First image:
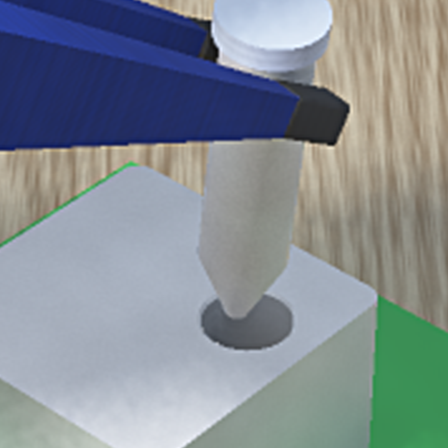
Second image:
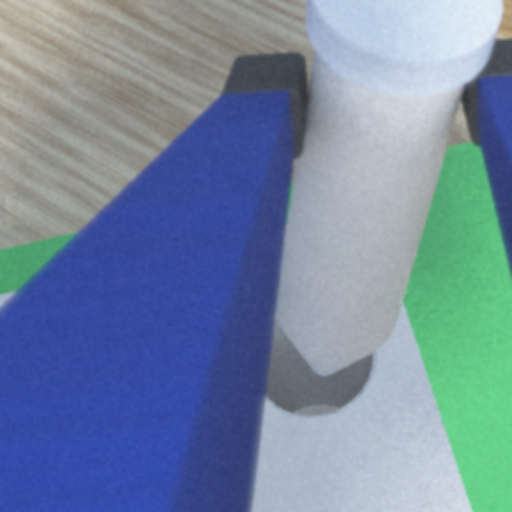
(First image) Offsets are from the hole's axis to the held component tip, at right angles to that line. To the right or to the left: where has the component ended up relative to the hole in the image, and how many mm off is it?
To the left, 3 mm
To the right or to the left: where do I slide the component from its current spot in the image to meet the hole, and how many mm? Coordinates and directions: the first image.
To the right, 3 mm
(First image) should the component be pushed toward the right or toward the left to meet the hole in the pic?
toward the right
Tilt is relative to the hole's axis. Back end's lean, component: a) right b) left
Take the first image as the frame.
a
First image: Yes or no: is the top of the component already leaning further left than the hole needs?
no
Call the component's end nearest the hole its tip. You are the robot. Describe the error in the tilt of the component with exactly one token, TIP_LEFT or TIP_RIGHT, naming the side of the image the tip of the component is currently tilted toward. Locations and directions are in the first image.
TIP_LEFT
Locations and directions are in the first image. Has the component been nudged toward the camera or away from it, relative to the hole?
Toward it
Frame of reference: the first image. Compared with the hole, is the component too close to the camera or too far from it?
Too close
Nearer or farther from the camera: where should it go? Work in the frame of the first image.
farther
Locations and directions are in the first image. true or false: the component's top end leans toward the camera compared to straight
true
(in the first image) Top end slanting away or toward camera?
toward
